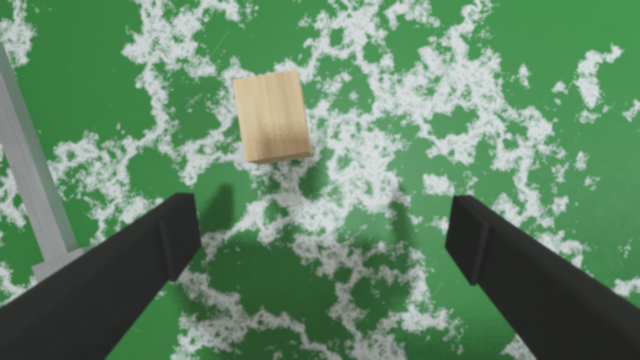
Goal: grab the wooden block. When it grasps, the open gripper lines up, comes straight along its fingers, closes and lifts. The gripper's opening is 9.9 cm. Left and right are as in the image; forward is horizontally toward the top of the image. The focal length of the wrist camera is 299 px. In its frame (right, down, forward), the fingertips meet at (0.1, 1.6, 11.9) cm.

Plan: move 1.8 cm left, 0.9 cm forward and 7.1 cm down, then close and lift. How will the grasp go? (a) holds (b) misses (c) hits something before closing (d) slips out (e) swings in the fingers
b

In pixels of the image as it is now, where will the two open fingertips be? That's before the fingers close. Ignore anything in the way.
(216, 190) and (372, 191)

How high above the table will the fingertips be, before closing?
1.2 cm

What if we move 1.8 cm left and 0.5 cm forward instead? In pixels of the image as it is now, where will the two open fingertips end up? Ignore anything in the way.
(153, 206) and (402, 208)

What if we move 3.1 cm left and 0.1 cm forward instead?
(120, 216) and (368, 218)

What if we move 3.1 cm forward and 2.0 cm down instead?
(216, 148) and (429, 149)
